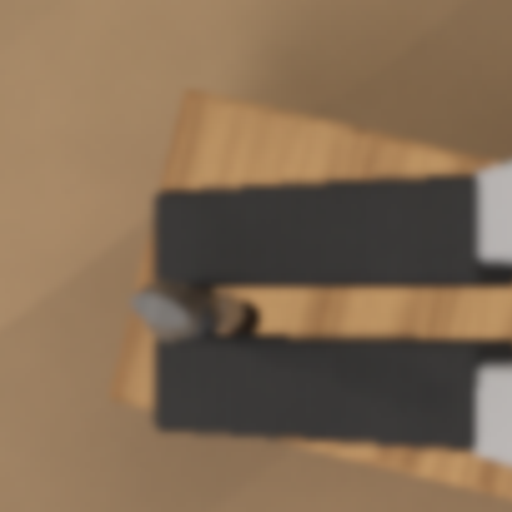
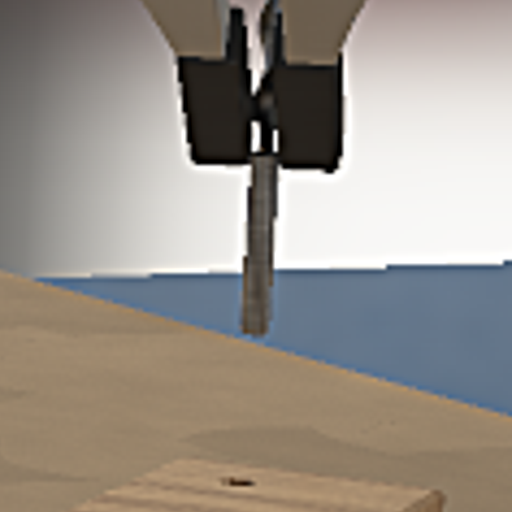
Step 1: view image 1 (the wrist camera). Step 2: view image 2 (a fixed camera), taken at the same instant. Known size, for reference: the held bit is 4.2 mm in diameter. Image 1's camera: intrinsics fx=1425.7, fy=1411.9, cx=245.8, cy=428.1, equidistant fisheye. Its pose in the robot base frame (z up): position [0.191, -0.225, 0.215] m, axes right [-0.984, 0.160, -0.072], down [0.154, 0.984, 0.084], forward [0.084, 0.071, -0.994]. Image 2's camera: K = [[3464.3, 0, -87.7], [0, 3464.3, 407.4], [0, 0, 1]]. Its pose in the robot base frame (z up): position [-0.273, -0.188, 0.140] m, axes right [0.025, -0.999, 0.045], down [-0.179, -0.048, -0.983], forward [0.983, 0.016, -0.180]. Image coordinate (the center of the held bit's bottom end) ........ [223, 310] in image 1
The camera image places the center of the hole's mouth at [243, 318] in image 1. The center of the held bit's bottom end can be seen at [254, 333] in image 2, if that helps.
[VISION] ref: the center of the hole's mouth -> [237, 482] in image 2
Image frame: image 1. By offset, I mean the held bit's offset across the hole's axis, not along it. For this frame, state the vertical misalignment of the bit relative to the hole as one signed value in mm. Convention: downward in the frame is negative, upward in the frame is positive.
+1.0 mm
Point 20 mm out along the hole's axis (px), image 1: [229, 319]
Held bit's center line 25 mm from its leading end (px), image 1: [202, 310]
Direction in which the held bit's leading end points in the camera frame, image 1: [0.06, -0.08, 0.99]
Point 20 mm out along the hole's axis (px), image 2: [246, 341]
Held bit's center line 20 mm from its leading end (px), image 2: [263, 190]
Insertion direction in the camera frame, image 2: [-0.04, 0.98, 0.18]
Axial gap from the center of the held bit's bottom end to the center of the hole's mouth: 21.1 mm
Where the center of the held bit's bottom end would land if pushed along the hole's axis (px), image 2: [244, 482]
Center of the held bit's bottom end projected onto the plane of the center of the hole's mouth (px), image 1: [239, 310]
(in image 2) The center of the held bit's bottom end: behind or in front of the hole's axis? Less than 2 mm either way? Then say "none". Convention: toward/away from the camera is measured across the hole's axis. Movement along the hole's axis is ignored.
none
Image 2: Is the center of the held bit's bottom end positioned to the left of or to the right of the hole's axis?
Right
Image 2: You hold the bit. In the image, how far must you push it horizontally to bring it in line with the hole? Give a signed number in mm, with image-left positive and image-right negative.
+1.0 mm
